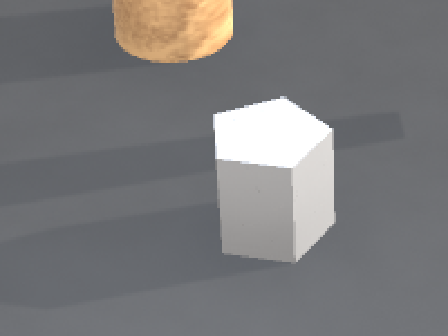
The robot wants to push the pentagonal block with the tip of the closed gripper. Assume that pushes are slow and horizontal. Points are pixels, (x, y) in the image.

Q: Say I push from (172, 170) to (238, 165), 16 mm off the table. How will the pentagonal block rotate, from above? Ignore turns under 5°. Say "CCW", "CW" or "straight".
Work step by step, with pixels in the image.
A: In the image, it goes mostly right.
The center of mass is at (269, 180). Projected to the push's height, it's at (270, 192).
The push's line passes above the center of mass.
Pushing right, above the center of mass, turns it clockwise.
Answer: CW
